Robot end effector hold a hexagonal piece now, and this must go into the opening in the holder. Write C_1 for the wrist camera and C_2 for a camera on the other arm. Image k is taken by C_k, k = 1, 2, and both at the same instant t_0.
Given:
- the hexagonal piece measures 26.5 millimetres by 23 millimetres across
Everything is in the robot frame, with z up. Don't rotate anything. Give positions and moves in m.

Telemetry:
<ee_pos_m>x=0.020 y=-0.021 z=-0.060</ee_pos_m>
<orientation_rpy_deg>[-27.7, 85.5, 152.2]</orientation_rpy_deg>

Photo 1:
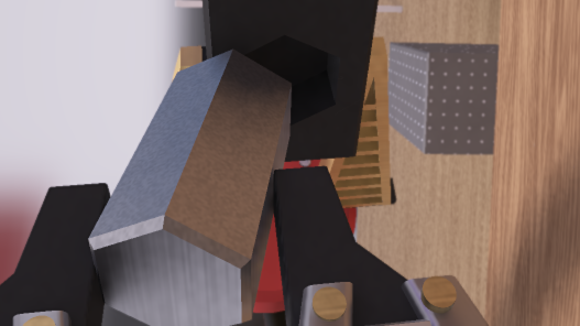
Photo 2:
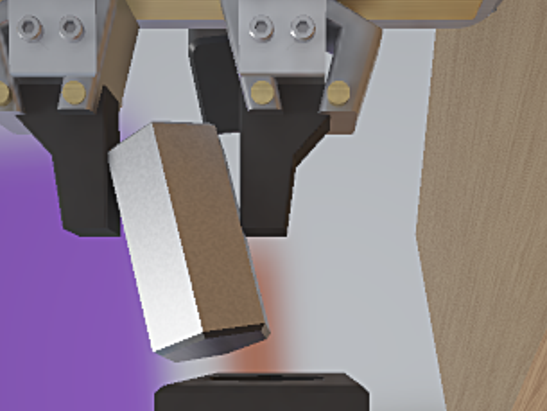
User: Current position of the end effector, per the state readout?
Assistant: x=0.020 y=-0.021 z=-0.060
